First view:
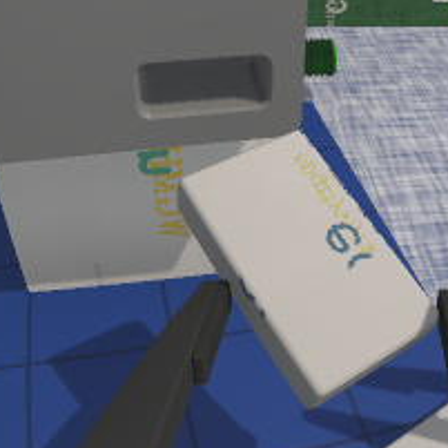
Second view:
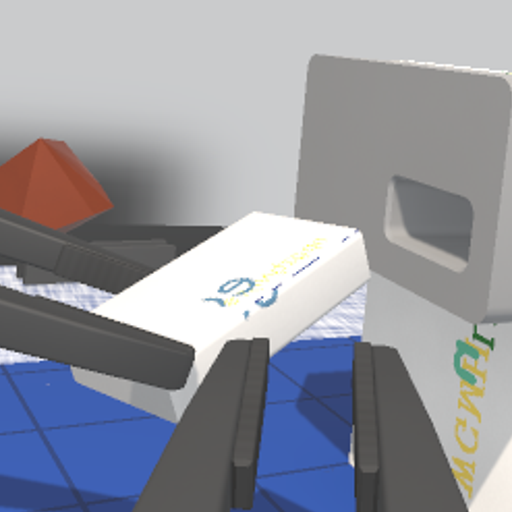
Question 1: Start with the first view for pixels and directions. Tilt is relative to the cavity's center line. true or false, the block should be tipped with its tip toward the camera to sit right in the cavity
false

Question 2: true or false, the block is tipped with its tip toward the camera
true

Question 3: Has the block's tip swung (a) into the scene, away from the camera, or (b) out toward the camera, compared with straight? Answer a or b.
b

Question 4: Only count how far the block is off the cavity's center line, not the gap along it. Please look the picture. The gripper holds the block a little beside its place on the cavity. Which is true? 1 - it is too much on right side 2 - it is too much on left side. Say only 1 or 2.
1

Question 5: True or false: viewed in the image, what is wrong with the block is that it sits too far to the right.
True

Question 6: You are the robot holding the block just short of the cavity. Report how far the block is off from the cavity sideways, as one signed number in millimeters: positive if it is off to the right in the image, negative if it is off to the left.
+3.7 mm

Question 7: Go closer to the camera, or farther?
Closer.

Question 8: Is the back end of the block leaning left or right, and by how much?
Right, 19°

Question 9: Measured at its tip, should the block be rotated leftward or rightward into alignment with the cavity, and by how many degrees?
Rightward, 19°

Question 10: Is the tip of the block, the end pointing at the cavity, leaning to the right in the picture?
No
